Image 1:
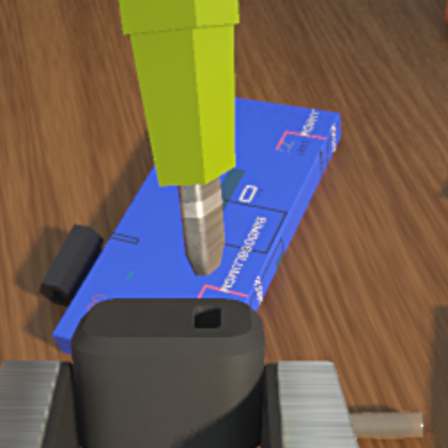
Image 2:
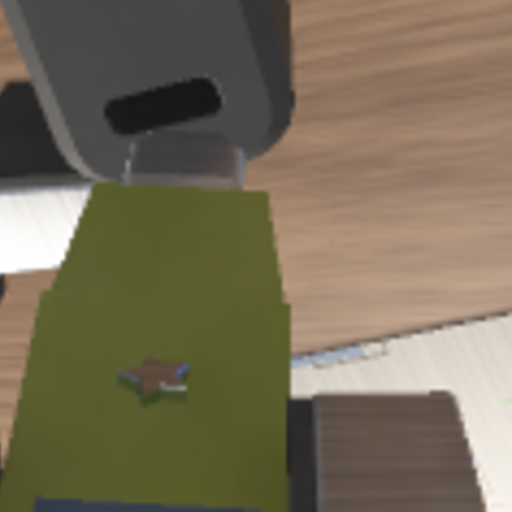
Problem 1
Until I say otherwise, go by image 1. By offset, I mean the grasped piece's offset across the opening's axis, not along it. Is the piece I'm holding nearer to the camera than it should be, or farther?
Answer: It's farther than it should be.
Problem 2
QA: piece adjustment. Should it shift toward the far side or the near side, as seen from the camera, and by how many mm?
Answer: Near side, 2.0 mm
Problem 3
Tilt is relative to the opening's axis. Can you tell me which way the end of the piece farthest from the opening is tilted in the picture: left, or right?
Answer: Left
